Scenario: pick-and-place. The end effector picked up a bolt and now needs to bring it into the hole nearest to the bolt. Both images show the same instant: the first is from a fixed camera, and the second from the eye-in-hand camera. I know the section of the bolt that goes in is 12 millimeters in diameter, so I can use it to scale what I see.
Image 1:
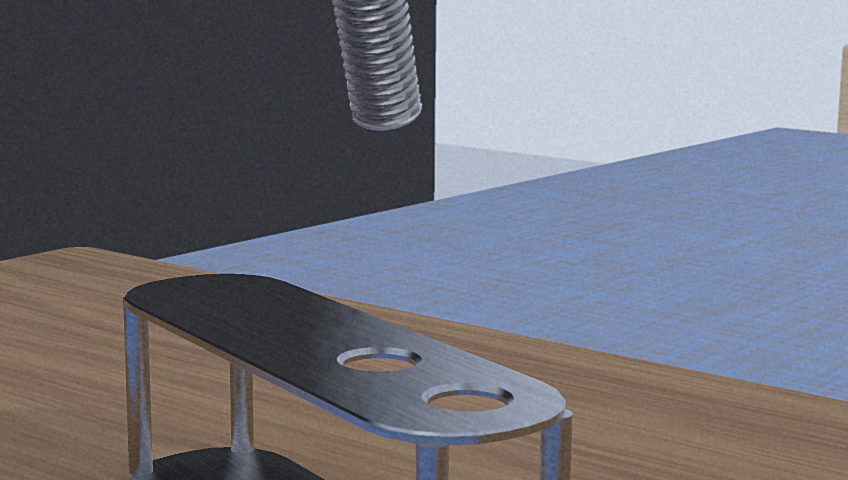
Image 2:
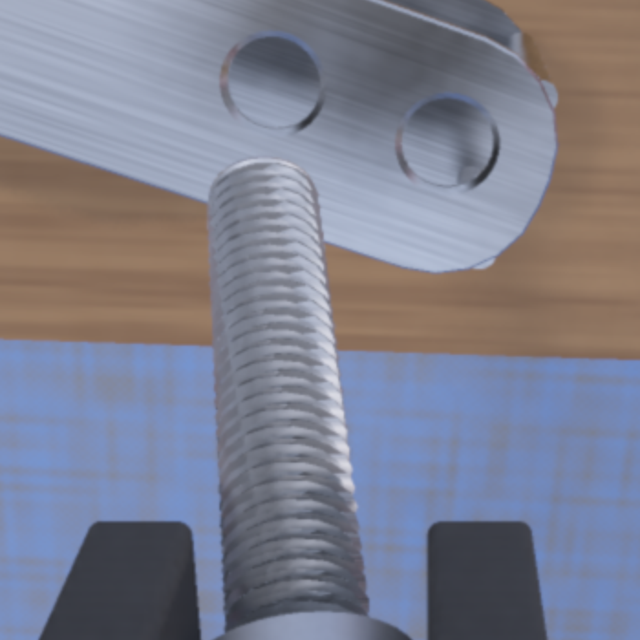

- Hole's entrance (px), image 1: (379, 358)
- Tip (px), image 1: (386, 112)
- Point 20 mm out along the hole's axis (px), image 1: (379, 246)
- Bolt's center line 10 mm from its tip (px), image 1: (378, 59)
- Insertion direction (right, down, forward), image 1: [-0.01, 0.98, 0.20]
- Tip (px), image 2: (262, 196)
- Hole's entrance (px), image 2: (273, 84)
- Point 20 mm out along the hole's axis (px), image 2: (255, 119)
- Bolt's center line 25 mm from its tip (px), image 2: (277, 370)
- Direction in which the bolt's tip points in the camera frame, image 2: [-0.14, -0.73, 0.67]
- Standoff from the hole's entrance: 43 mm
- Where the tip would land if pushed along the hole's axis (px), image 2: (299, 104)
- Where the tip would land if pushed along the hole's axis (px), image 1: (386, 366)

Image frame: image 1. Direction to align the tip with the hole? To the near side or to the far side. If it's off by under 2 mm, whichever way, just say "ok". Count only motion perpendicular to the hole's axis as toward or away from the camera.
Far side

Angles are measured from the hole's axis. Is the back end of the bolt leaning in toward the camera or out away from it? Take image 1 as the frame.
toward

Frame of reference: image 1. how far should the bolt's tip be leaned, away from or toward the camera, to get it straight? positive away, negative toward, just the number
-24°

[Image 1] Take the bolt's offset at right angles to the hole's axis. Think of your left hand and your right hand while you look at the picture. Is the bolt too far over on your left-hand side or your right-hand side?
It's too far over on the right-hand side.

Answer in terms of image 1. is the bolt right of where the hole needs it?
yes

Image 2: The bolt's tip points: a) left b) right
a

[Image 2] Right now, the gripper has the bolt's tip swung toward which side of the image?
Left

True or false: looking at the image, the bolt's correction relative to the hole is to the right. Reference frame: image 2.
False

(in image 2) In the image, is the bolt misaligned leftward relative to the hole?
No
